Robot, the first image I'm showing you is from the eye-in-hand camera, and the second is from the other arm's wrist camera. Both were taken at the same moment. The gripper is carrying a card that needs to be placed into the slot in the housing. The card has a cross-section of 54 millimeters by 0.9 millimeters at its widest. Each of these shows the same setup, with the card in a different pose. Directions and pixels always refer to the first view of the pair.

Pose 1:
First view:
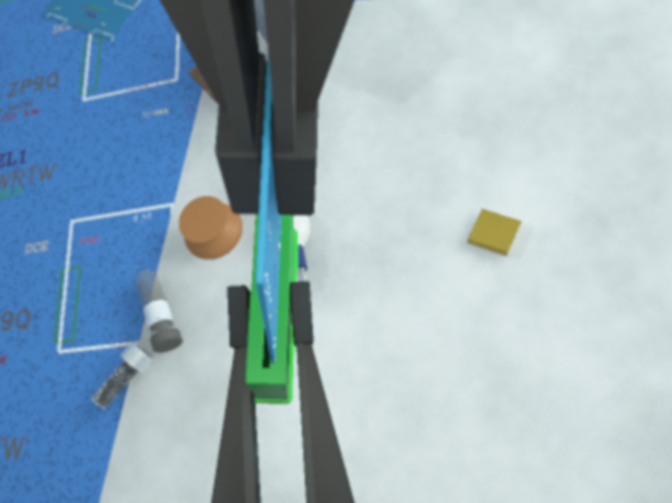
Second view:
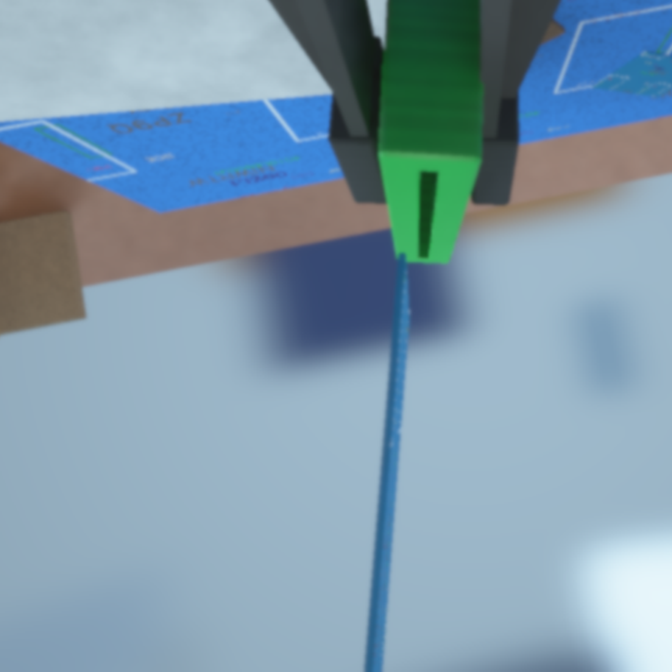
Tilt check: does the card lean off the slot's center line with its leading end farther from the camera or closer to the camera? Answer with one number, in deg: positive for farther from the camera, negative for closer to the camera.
4
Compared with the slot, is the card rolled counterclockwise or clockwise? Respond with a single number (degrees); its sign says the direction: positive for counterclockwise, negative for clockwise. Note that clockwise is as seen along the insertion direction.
0
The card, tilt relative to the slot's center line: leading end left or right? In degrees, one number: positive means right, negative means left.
-1
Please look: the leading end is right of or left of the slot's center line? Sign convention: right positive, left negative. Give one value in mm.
3
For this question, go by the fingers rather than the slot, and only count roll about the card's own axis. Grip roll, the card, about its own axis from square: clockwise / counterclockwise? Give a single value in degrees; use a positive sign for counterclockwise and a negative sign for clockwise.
0
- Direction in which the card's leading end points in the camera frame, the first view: [-0.03, 0.22, 0.98]

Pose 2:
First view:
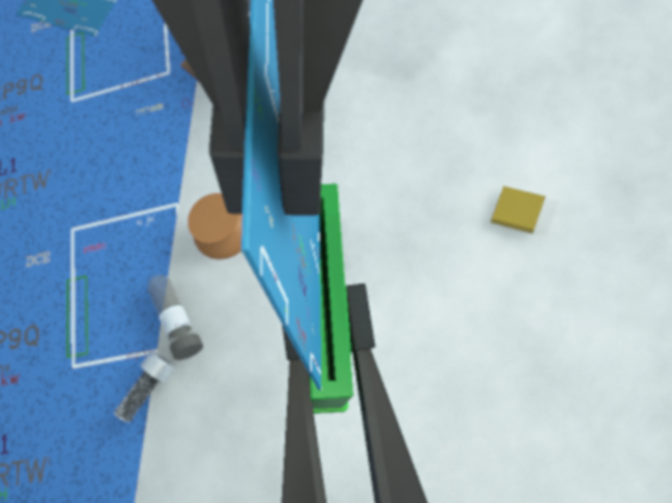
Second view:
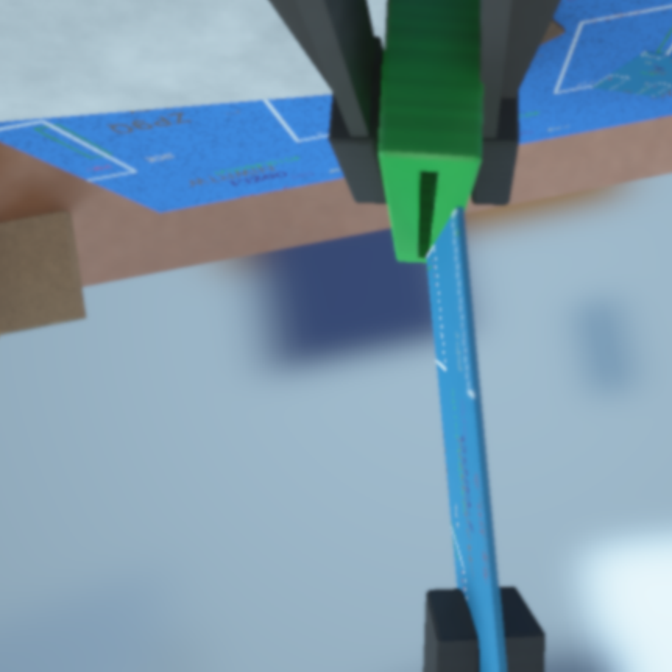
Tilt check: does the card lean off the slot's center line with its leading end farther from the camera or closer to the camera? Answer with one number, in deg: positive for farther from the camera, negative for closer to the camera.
-4
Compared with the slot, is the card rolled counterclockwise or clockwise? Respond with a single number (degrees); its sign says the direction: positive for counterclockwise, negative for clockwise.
-2
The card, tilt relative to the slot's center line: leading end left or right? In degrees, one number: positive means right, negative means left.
8
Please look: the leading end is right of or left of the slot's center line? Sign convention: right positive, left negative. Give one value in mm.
-2
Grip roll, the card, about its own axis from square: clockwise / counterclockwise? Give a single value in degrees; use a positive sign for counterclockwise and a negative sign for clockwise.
2
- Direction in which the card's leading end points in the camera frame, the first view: [0.14, 0.34, 0.93]

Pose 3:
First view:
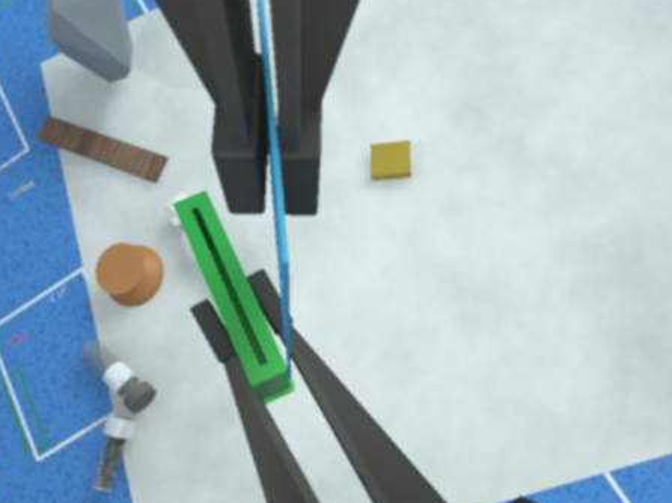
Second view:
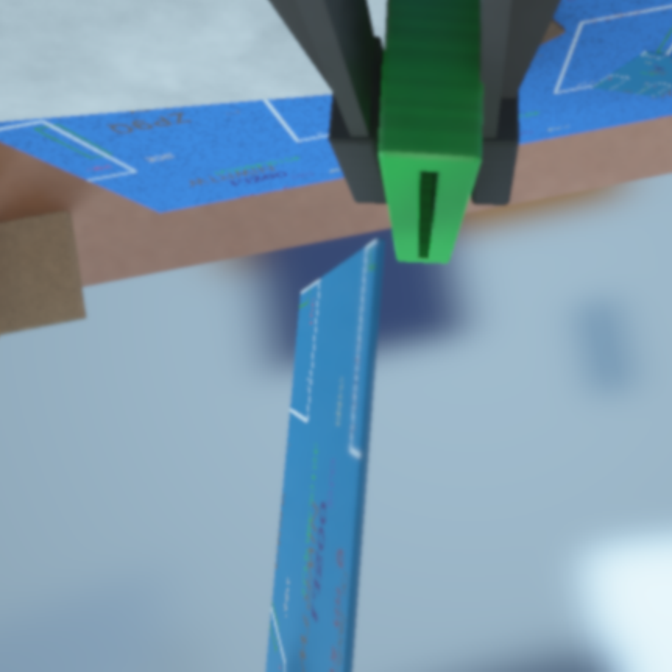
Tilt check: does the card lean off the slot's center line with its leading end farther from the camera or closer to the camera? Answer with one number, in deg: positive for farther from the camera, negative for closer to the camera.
0
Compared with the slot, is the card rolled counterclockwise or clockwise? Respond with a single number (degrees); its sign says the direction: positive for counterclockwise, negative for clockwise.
-19
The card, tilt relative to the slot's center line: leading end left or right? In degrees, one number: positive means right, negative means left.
-2
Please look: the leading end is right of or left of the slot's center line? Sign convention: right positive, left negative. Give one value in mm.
15
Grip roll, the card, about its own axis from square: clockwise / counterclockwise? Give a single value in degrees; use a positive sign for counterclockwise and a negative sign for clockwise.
7
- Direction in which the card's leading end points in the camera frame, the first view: [-0.01, 0.29, 0.96]
